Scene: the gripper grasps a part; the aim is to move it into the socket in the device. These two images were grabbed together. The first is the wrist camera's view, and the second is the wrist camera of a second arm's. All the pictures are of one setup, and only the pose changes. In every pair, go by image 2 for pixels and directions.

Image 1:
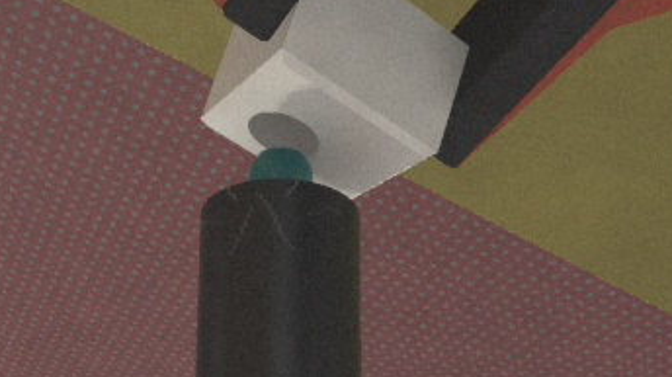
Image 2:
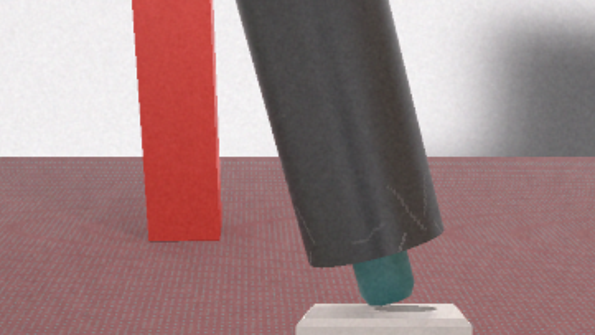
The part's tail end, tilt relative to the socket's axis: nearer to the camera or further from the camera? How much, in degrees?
Nearer, 8 deg
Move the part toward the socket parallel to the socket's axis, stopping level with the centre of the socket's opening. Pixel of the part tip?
[390, 306]
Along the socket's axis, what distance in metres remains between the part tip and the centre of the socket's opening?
0.0011 m

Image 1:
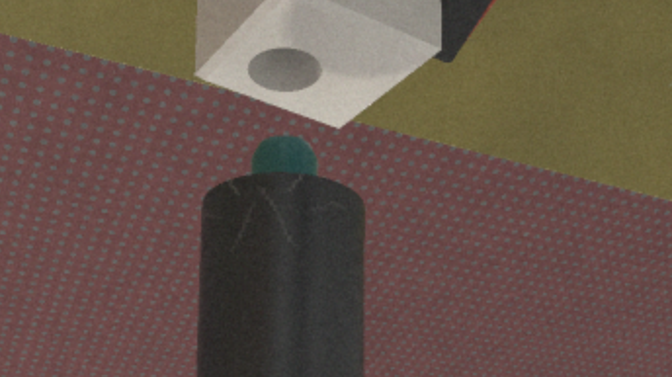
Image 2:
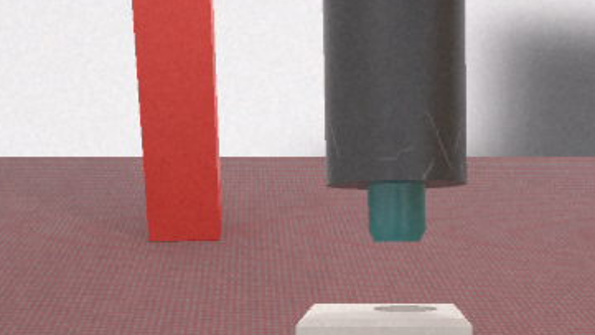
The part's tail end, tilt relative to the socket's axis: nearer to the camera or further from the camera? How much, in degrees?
Further, 2 deg
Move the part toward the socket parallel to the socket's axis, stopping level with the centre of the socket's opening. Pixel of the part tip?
[397, 307]
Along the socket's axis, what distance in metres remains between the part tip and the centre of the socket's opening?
0.0094 m

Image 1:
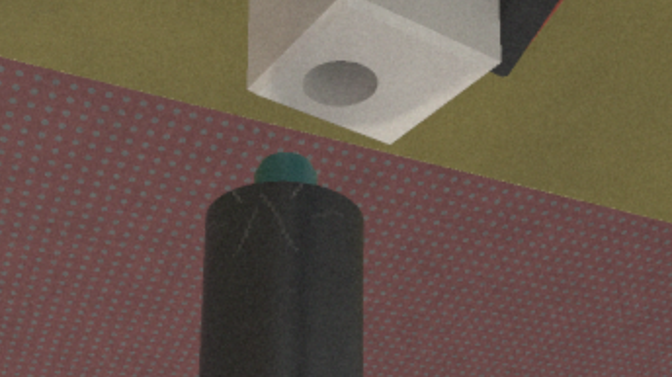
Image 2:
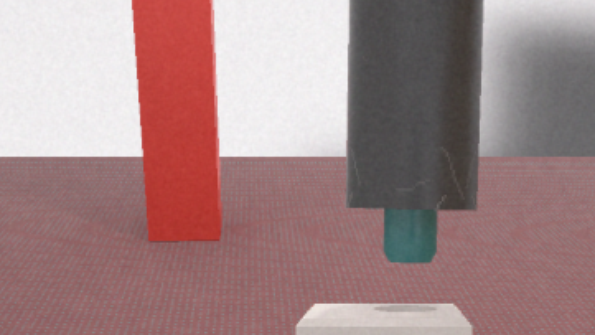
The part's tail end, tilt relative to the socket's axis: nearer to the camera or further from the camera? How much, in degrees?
Nearer, 1 deg
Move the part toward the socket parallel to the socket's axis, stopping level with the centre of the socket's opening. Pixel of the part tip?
[409, 301]
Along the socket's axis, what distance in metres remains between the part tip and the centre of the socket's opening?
0.0061 m
